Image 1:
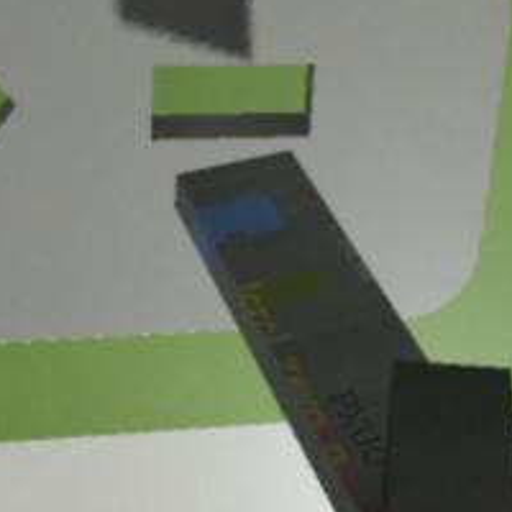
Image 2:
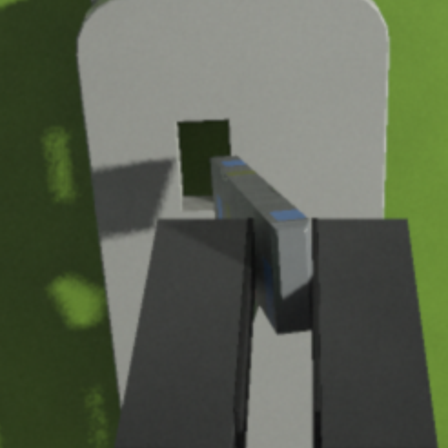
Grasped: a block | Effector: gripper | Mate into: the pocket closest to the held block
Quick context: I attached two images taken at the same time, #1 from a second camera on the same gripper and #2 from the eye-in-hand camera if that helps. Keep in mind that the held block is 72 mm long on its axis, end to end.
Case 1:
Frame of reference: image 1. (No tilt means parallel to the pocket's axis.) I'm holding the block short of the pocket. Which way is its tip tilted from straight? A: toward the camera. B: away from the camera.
A

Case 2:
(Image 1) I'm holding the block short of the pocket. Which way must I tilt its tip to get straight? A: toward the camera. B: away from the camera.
B

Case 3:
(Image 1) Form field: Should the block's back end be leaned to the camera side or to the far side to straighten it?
The back end should be leaned 11° to the camera side.

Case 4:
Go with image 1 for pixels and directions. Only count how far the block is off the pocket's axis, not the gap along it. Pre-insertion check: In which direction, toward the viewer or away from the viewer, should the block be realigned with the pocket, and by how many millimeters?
Toward the viewer, 4.2 mm

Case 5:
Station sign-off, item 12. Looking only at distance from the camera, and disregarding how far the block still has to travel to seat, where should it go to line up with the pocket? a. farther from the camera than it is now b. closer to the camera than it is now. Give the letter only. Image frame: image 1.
b

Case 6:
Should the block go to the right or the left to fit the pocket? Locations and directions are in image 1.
It should go to the right.

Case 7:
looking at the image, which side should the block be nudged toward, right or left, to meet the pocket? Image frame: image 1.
right

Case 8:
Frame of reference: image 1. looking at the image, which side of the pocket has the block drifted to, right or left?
left

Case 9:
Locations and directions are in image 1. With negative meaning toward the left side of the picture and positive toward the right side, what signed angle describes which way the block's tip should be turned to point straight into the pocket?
+16°

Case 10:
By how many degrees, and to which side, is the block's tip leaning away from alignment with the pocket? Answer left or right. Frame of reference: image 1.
16 degrees, left

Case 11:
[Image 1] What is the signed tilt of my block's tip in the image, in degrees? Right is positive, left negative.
-16°
